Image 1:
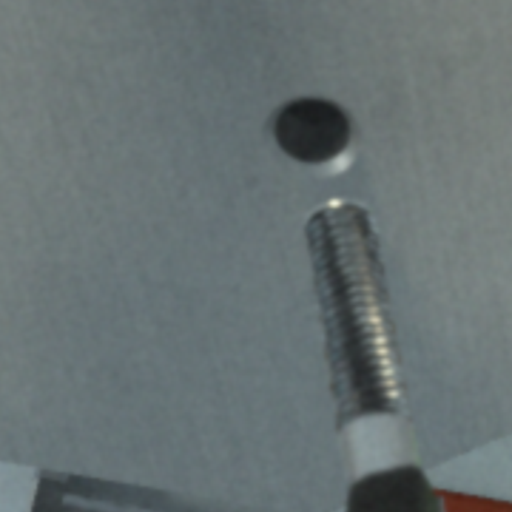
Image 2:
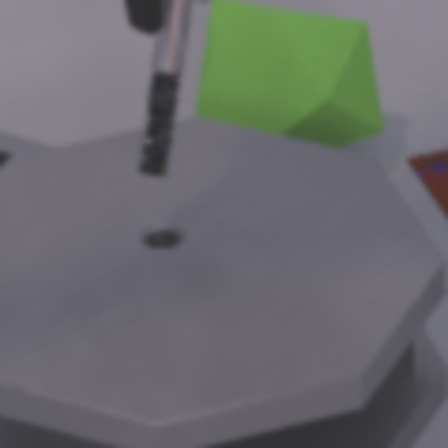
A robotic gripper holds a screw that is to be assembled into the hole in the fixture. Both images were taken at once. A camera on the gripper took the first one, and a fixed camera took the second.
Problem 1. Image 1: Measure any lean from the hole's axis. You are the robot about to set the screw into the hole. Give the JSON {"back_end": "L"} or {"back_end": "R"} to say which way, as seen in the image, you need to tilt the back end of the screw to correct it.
{"back_end": "L"}
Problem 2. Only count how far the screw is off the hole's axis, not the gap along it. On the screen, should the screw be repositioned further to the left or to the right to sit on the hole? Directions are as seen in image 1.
It should be repositioned further to the left.
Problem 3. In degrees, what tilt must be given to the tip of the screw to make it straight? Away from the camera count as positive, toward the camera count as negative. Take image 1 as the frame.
+19°
